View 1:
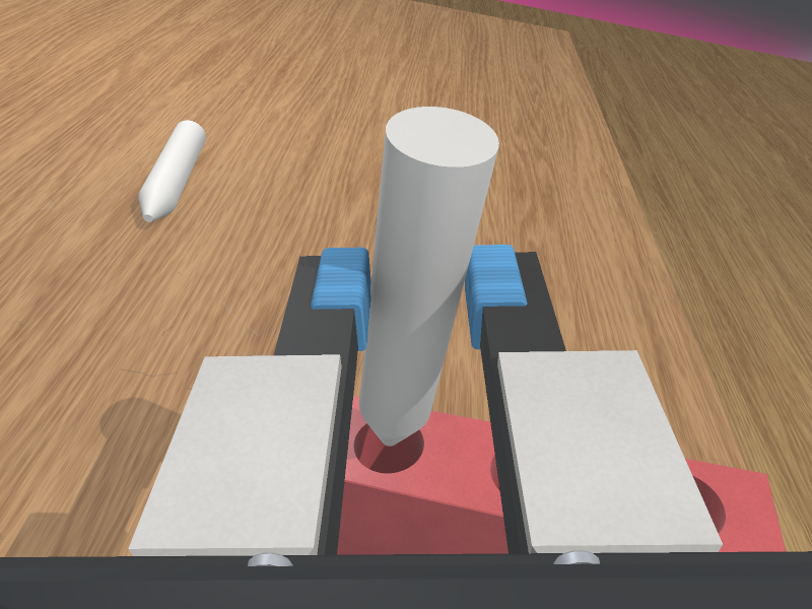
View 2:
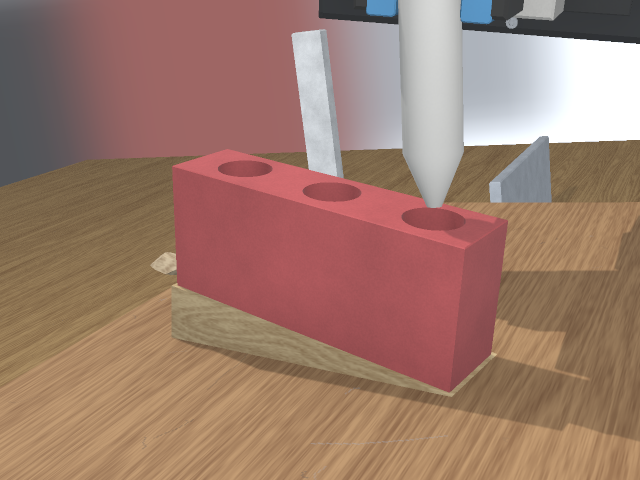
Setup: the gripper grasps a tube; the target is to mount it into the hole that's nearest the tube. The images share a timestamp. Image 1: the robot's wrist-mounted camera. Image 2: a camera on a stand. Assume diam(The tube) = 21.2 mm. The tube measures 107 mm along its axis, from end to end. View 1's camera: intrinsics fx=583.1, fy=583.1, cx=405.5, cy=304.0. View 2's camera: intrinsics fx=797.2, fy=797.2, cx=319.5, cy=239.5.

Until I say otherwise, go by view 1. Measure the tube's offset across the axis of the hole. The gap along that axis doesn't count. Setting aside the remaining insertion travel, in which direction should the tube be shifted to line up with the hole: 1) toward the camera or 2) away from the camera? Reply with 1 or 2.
2
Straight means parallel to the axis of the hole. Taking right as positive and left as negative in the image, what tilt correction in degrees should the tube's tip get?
7°
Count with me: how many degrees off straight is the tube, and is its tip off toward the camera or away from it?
8 degrees, away from the camera.
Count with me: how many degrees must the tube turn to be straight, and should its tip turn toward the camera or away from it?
8 degrees, toward the camera.
